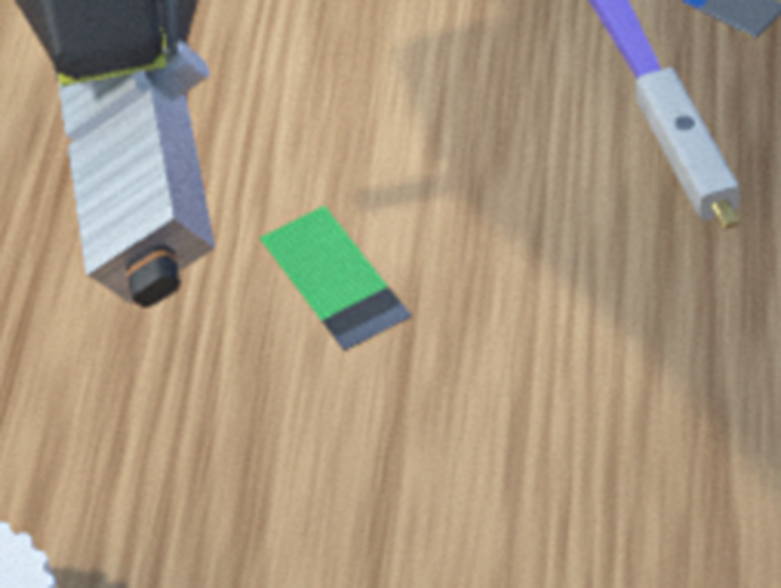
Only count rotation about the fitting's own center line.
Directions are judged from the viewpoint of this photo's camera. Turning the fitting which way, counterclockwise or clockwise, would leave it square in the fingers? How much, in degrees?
clockwise, 31°
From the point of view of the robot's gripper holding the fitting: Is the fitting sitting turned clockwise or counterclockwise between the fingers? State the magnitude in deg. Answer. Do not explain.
clockwise, 31°
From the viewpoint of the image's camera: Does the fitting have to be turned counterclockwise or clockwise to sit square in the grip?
clockwise
